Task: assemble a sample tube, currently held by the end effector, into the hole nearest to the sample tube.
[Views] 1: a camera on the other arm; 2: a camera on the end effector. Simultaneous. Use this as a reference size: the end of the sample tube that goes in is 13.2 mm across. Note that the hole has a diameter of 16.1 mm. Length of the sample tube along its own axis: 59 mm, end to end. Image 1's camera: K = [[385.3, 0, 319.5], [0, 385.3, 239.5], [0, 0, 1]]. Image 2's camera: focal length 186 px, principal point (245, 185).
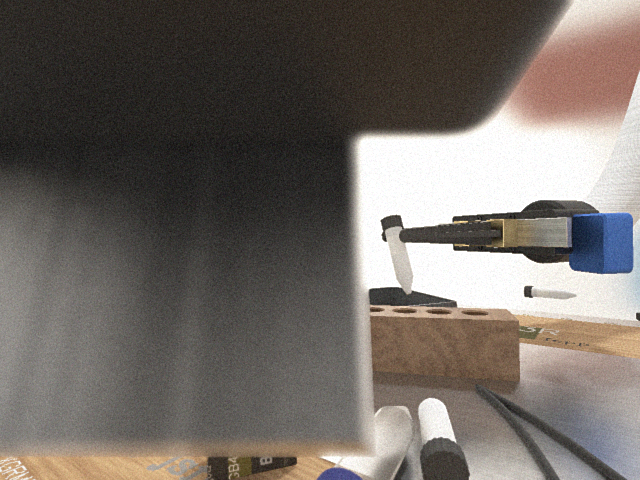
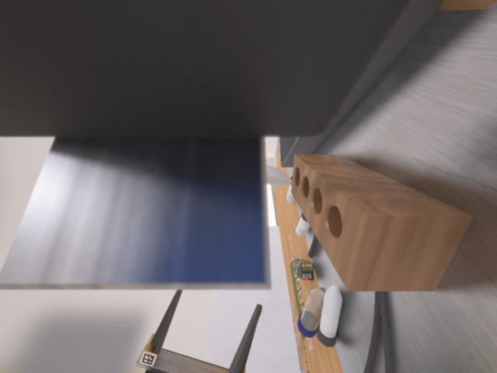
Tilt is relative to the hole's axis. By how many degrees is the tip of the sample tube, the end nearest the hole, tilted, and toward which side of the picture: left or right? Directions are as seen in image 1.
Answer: 12° to the right

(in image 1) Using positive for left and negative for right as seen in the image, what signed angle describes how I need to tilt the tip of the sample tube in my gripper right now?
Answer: 12°

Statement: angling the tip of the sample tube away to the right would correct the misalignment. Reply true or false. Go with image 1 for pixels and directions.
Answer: false

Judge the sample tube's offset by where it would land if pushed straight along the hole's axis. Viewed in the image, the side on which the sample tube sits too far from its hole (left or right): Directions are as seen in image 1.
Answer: Right

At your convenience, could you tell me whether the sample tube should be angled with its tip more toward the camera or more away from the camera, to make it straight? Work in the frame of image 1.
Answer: Away

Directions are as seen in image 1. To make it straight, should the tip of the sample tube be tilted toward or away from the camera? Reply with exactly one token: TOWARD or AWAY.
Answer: AWAY

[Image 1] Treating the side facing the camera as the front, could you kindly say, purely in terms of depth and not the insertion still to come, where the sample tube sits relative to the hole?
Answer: Behind it
